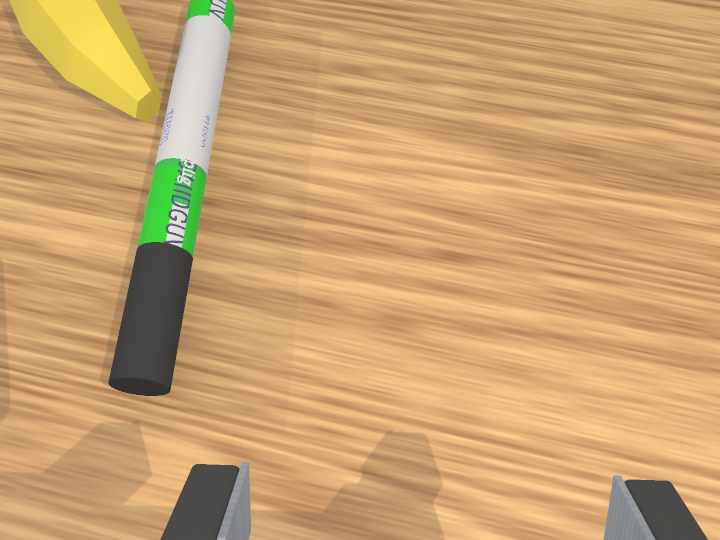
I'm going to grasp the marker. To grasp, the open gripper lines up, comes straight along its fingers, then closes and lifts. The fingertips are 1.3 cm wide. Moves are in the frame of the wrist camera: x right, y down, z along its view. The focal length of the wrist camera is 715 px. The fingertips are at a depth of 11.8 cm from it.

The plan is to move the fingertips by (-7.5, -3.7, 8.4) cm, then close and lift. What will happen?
It's held firmly, and lifts cleanly.

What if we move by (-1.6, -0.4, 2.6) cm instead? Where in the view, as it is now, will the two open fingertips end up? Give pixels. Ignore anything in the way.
(190, 436) and (483, 447)
